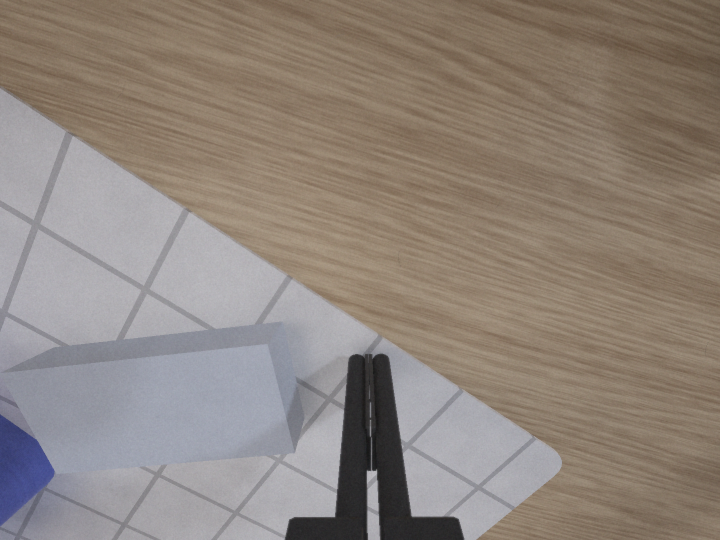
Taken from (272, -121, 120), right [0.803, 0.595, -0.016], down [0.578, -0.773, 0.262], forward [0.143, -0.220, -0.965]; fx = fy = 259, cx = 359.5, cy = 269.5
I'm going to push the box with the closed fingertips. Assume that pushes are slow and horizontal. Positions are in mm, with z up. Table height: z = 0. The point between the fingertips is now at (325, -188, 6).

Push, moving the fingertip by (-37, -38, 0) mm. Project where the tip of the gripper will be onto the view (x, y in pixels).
(268, 384)

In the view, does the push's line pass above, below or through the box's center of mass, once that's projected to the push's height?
Through it

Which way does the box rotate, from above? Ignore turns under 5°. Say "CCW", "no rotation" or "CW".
no rotation
